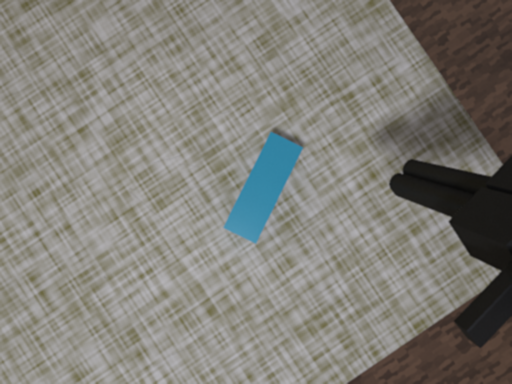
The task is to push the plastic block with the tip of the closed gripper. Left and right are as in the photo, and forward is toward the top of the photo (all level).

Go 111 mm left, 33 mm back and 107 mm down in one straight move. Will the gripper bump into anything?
Yes
